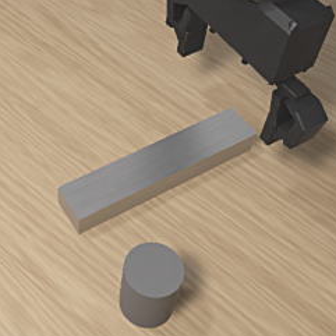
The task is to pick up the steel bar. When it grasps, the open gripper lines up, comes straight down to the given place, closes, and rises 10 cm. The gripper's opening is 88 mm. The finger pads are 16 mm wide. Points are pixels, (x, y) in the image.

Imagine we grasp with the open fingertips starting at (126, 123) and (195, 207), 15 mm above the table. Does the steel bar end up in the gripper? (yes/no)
yes
